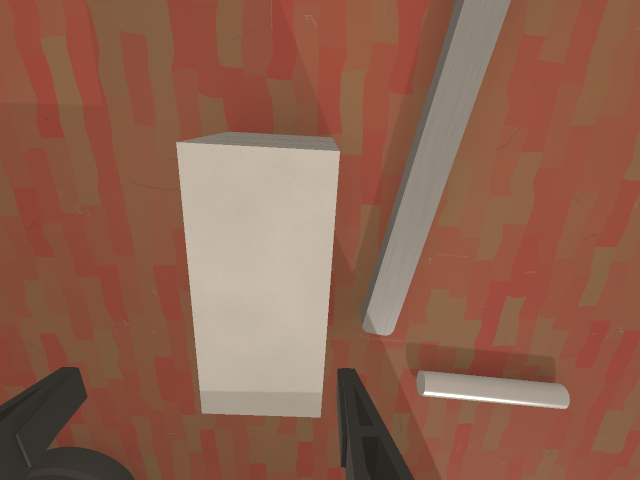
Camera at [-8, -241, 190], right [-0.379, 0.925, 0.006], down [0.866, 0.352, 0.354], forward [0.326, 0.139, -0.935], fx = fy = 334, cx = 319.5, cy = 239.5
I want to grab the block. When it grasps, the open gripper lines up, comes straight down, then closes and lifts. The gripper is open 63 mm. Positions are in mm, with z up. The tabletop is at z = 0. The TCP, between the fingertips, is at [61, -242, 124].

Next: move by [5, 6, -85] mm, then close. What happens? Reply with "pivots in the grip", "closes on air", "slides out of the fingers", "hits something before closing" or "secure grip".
secure grip

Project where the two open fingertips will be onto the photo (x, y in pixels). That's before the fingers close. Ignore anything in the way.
[208, 263] and [335, 264]

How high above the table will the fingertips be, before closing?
39 mm

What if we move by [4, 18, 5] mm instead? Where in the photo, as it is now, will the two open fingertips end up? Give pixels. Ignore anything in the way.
[145, 430] and [399, 431]

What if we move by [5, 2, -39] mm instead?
[158, 312] and [331, 314]
